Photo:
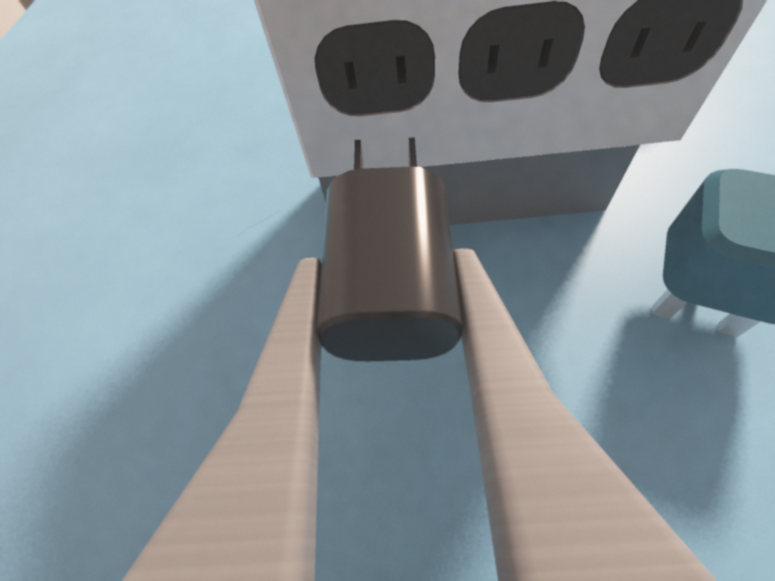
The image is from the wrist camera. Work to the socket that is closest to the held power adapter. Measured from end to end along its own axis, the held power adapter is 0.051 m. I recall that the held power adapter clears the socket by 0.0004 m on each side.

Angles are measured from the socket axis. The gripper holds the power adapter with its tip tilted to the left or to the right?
The tip is tilted to the right.
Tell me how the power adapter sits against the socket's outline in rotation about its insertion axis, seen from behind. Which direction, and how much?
Clockwise, 3 degrees
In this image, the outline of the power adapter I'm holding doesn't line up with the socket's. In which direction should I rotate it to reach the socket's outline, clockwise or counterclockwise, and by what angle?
Counterclockwise, 3°.
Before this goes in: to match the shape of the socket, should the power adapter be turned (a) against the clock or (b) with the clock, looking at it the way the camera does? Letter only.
a
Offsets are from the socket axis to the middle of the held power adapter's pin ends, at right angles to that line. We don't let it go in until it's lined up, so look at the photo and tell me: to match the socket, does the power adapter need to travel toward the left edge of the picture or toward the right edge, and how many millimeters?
Toward the left edge, 1 mm
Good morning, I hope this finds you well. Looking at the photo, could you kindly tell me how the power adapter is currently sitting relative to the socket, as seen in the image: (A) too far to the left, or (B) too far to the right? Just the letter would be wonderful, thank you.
B
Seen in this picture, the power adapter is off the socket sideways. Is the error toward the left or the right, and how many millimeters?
Toward the right, 1 mm
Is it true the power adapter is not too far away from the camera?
No
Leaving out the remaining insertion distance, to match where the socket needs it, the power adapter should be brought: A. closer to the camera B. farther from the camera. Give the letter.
A
